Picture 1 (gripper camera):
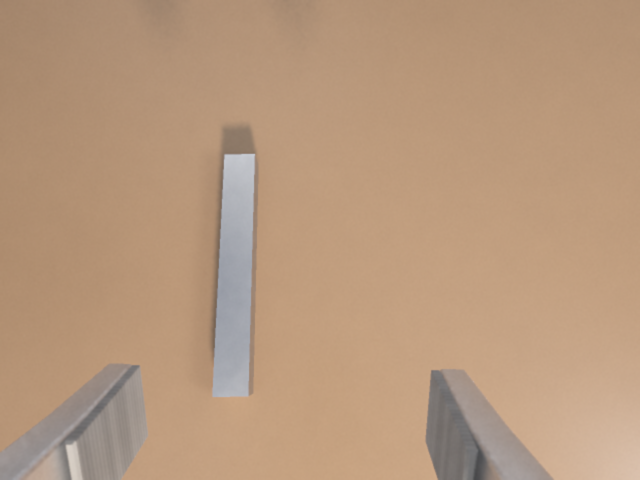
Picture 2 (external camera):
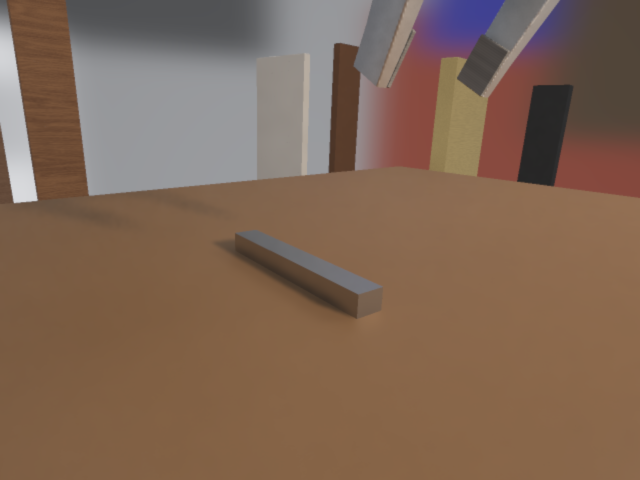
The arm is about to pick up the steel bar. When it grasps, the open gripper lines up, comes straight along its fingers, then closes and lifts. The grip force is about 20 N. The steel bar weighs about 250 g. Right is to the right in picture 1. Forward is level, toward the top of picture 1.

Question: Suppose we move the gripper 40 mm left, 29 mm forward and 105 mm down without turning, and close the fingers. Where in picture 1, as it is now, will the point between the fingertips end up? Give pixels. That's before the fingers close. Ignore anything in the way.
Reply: [230, 318]

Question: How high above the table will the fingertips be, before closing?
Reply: 12 mm

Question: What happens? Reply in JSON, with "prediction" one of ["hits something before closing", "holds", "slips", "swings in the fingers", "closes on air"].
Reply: {"prediction": "holds"}

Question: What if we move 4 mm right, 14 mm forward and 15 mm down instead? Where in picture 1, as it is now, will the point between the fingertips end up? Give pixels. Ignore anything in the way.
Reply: [305, 346]

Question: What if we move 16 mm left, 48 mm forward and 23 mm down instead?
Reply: [247, 241]

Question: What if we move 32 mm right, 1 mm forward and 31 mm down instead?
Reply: [395, 389]

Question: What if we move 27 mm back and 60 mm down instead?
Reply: [299, 460]
